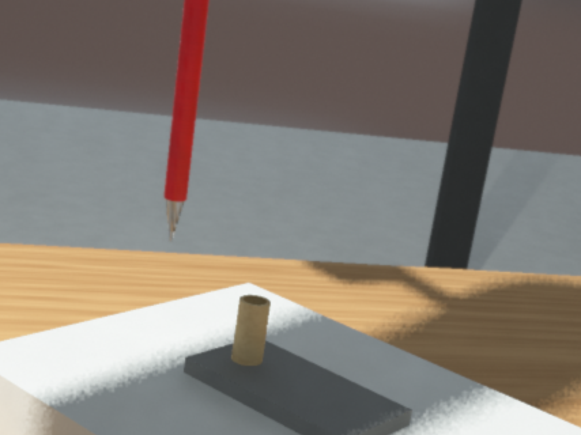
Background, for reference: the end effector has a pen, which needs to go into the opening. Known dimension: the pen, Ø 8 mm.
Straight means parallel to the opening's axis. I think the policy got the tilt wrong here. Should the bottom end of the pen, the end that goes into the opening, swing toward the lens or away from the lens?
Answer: toward
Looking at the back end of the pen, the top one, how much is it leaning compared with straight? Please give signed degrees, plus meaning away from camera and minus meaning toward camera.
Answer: -3°
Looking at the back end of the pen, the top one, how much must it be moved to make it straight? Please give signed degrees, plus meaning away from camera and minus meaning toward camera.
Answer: +3°
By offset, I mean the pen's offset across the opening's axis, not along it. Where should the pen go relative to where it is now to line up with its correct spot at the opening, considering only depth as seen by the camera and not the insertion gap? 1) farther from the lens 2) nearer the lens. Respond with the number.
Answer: 1
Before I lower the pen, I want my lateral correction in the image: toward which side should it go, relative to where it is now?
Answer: The right.
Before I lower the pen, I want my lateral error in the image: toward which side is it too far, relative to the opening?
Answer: The left.
